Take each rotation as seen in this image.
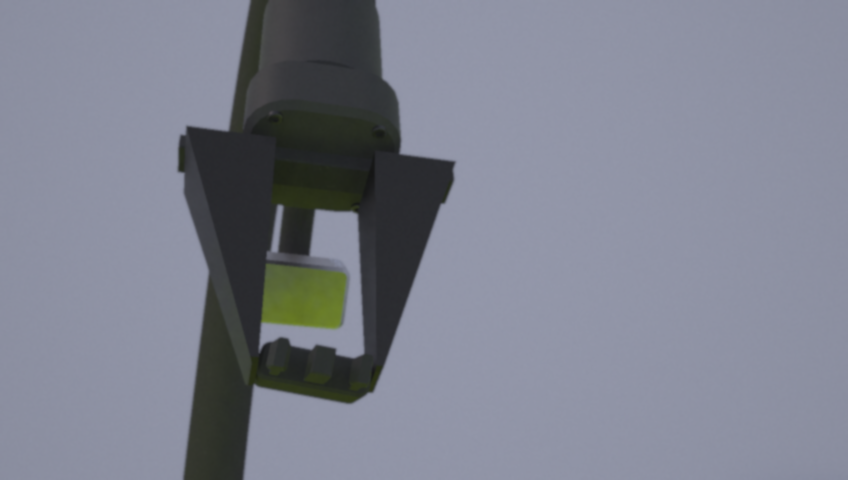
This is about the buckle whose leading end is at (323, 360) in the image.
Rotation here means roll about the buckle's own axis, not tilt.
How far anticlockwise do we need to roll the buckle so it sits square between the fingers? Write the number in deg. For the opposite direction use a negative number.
7
